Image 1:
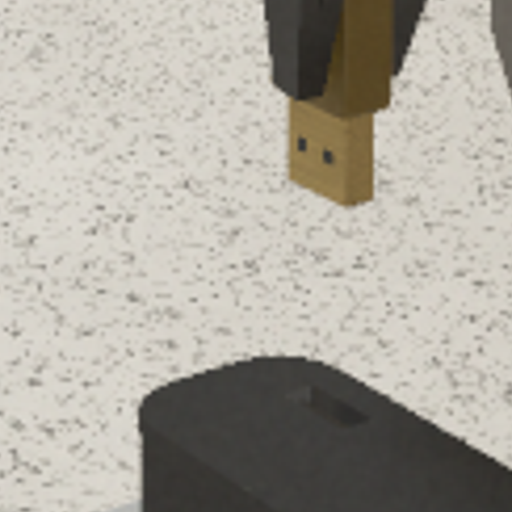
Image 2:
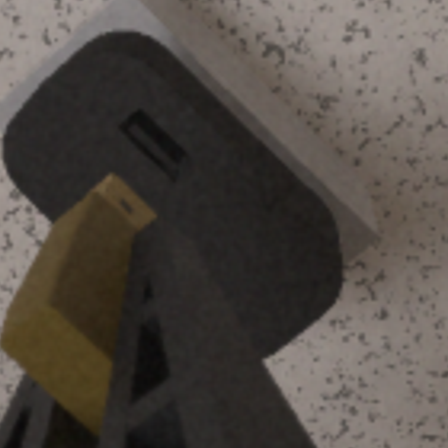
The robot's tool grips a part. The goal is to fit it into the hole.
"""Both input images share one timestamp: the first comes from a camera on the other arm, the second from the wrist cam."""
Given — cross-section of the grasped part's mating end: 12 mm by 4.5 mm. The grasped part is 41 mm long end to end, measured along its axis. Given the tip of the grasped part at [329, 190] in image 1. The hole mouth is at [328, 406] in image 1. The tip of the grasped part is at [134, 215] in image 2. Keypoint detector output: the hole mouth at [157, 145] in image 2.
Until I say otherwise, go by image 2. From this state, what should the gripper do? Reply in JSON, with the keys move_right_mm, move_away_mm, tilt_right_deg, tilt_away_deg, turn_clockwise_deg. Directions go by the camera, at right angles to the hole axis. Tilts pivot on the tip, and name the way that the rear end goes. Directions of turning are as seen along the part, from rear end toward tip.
{"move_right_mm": 0.0, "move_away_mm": 0.1, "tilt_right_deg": 0, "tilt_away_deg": 0, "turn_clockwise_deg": 0}
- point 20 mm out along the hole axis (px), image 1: [328, 260]
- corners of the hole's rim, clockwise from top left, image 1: [284, 394], [314, 384], [372, 419], [342, 429]
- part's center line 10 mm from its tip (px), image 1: [330, 113]
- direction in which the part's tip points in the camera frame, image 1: [0.00, 0.94, 0.33]
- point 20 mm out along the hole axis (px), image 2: [142, 190]
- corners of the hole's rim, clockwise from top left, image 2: [117, 126], [140, 106], [197, 163], [174, 183]
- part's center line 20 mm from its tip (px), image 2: [111, 281]
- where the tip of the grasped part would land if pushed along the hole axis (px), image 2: [157, 145]
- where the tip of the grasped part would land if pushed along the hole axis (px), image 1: [328, 406]
